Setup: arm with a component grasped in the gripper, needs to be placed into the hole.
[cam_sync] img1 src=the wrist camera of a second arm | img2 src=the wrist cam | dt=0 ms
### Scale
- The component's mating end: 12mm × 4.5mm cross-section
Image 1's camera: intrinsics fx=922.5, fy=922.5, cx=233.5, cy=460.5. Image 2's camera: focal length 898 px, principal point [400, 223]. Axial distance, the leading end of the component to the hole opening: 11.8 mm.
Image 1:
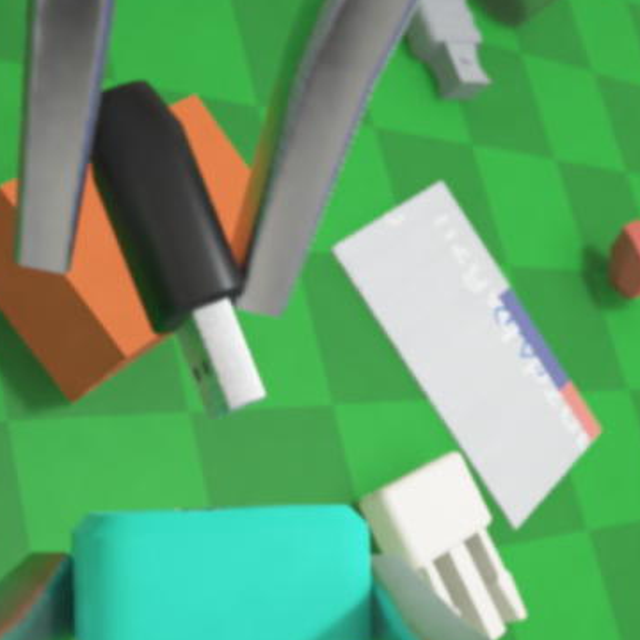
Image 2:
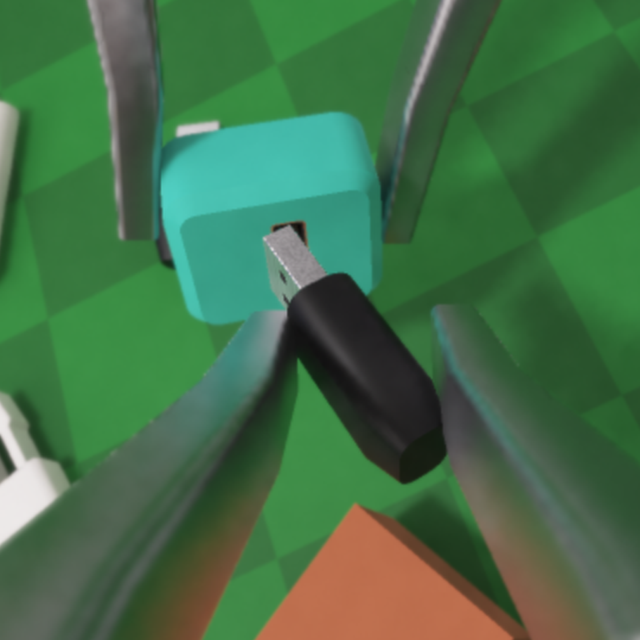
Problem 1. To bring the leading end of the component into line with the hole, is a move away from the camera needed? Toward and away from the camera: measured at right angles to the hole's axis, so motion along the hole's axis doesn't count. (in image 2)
Yes

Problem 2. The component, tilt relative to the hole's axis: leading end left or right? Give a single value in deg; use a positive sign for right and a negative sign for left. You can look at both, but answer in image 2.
-20

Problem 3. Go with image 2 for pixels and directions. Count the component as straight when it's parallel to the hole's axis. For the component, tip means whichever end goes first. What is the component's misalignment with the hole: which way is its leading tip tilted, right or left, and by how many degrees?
Left, 20 degrees

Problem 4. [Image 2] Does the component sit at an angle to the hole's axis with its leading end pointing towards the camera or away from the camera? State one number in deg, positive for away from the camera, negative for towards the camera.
-1

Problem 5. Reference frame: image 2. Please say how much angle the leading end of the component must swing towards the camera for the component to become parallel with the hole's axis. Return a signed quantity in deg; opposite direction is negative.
-1

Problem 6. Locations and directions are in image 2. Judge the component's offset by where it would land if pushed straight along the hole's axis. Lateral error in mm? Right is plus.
-2.0 mm
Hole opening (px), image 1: [200, 509]
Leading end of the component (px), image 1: [236, 409]
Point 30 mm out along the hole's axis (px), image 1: [193, 280]
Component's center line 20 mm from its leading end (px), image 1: [174, 250]
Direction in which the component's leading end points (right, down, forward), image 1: [0.36, 0.93, 0.03]
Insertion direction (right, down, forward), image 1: [0.03, 1.00, -0.04]
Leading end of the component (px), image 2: [279, 257]
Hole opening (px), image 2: [291, 249]
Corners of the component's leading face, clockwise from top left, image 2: [261, 236], [289, 223], [296, 276], [270, 288]
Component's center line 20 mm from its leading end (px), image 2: [349, 352]
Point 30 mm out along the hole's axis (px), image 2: [321, 401]
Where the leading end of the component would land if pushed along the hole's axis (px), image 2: [269, 201]
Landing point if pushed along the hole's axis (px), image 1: [239, 509]

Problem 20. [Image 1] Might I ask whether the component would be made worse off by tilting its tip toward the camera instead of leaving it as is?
No

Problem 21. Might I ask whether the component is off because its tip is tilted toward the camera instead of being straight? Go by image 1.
No
